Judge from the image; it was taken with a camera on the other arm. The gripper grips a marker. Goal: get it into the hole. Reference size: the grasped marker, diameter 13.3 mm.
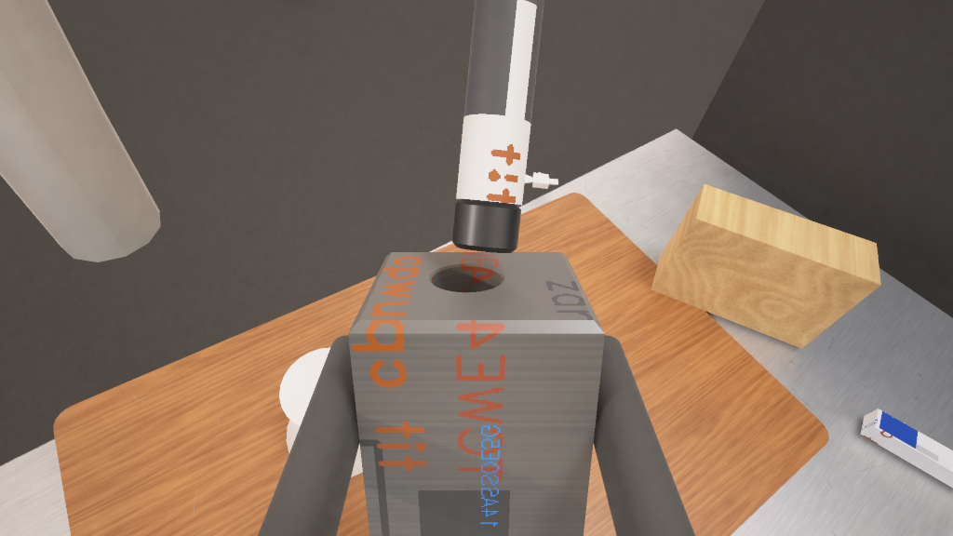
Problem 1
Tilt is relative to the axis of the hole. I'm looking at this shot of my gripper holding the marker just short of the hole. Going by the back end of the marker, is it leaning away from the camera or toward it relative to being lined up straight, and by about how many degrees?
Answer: Away from the camera, 15°
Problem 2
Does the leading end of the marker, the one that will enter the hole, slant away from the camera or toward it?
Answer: toward
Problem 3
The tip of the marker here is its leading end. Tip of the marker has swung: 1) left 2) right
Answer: 1
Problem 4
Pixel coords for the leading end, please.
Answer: (484,249)
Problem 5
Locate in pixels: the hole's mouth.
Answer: (467,277)
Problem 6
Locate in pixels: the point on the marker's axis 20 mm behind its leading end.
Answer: (494,149)
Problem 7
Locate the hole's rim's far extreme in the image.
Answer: (467,264)
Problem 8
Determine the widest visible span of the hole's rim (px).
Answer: 71
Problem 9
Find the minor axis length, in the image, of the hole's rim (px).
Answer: 27
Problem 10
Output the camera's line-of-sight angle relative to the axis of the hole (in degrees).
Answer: 68
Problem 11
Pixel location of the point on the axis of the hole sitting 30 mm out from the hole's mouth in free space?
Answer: (465,127)
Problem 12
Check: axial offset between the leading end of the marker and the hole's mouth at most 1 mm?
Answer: No
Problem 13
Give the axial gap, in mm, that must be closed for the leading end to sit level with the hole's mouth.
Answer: 6.0 mm
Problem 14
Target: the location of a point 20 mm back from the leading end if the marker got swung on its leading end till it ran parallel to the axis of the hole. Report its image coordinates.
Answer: (484,149)
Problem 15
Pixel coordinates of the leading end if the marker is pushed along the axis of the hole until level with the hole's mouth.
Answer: (484,276)
